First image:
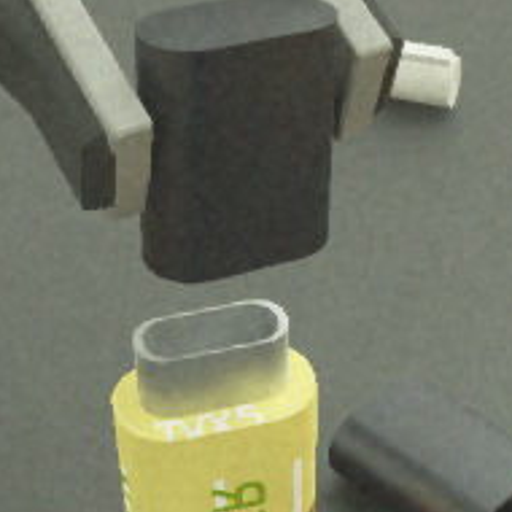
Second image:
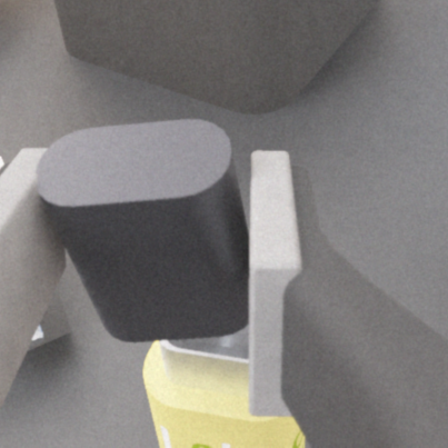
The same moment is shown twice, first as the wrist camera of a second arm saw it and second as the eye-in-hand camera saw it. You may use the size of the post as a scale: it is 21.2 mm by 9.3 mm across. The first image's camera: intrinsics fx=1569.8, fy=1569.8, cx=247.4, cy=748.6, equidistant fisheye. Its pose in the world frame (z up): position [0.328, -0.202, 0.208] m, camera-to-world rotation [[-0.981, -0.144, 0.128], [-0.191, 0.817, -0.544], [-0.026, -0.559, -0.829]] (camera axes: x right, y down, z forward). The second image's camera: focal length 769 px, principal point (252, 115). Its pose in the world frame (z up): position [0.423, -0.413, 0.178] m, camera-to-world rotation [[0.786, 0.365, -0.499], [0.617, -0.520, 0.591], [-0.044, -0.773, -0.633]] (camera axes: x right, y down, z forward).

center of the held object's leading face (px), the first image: (235, 246)
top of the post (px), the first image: (210, 330)
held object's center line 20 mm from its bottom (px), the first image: (236, 112)
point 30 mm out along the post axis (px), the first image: (200, 147)
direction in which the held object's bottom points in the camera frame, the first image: [-0.01, 0.64, 0.76]
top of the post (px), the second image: (219, 333)
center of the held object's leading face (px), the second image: (181, 302)
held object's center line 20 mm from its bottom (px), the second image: (153, 223)
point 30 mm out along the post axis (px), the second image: (204, 208)
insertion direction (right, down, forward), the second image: [0.04, 0.77, 0.63]
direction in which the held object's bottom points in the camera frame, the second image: [0.12, 0.71, 0.69]
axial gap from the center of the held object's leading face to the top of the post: 11 mm
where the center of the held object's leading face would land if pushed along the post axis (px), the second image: (187, 343)
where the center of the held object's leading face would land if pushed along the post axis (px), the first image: (238, 310)
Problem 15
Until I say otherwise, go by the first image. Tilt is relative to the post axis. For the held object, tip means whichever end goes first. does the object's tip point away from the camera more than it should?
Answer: no
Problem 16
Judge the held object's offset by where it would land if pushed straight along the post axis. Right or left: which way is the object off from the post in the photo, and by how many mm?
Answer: Right, 4 mm
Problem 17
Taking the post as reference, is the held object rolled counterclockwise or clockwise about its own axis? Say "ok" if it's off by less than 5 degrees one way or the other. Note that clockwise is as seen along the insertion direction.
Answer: counterclockwise
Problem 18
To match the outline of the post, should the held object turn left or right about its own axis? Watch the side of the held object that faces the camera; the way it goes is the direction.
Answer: left
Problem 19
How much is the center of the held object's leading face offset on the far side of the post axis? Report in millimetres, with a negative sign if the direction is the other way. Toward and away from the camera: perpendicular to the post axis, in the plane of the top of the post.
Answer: +4
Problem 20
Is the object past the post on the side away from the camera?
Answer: Yes
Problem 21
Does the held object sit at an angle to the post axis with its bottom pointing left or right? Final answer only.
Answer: left
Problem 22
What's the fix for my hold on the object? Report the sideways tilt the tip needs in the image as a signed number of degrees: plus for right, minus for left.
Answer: 2°
